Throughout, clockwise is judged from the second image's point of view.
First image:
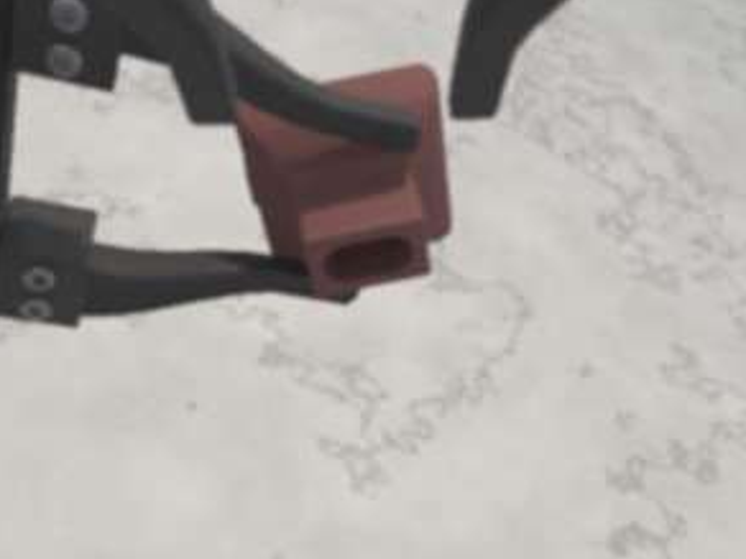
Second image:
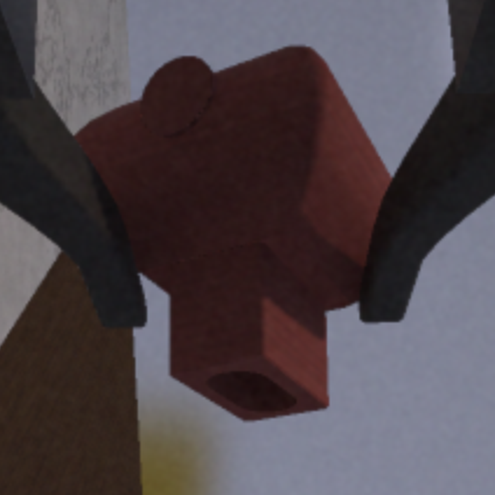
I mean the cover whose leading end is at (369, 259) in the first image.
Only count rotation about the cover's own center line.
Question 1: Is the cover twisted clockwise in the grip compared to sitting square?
No
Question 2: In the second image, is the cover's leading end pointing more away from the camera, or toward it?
Toward
